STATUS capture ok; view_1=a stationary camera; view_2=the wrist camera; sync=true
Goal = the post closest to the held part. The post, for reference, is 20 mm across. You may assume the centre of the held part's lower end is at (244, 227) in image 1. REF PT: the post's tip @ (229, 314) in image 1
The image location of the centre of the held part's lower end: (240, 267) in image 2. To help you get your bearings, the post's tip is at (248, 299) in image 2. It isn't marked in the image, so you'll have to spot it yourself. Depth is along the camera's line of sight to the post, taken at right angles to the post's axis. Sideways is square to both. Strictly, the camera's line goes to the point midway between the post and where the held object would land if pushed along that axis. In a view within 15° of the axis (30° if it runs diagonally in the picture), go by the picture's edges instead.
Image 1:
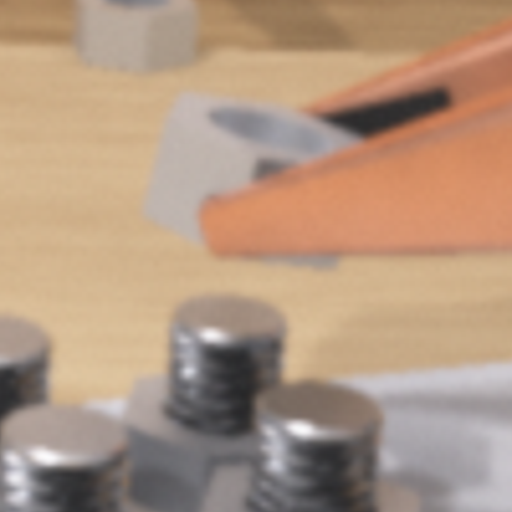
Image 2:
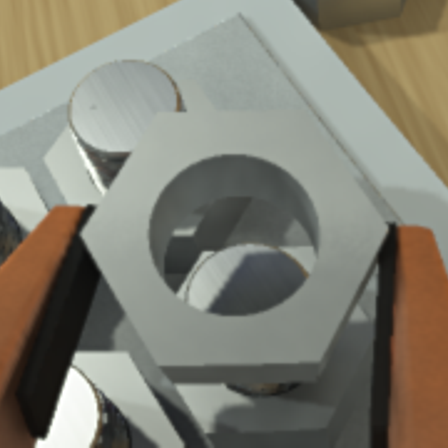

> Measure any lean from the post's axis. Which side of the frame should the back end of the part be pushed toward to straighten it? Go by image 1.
Left
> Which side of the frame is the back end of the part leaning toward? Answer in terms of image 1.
Right
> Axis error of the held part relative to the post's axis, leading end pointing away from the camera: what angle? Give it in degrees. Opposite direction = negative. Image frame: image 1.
-3.2
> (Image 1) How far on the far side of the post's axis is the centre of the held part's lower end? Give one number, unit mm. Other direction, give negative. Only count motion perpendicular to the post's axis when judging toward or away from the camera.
0
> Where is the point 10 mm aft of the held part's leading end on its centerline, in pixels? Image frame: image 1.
(259, 170)
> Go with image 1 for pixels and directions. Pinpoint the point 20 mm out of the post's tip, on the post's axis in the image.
(237, 200)
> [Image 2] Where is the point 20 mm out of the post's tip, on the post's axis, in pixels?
(231, 243)
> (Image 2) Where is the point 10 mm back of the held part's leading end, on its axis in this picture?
(236, 248)
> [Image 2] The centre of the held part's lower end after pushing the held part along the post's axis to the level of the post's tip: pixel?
(253, 308)
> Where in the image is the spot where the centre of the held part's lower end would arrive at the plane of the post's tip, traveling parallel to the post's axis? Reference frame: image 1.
(238, 314)
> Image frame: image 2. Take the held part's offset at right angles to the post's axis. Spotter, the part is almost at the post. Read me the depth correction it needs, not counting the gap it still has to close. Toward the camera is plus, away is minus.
-2 mm
